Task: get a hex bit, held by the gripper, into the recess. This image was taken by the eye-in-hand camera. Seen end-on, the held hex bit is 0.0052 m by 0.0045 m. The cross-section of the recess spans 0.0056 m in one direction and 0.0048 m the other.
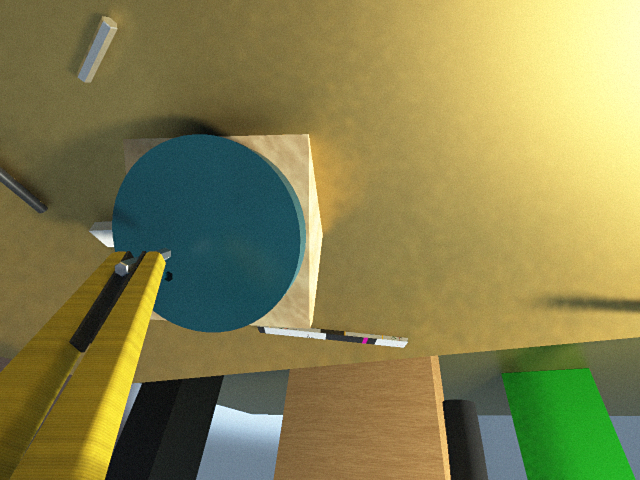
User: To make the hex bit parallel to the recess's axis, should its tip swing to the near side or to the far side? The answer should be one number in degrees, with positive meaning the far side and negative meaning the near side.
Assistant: -7
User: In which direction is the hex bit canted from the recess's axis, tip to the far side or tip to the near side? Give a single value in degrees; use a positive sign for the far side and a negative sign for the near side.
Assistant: 7
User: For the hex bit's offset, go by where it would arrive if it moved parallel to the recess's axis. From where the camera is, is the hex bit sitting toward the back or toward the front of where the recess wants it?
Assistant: front
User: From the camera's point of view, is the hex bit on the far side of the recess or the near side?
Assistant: The near side
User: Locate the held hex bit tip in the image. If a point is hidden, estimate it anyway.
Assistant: (166, 253)
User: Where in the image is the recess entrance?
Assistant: (167, 276)
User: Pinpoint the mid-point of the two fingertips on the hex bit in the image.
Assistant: (140, 256)
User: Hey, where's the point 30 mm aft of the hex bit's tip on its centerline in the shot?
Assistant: (123, 268)
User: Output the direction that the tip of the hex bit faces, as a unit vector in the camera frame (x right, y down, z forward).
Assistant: [0.00, -0.13, 0.99]
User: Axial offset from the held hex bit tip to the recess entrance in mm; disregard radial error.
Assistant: 8.9 mm
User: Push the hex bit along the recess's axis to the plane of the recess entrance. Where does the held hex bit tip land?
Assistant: (178, 249)
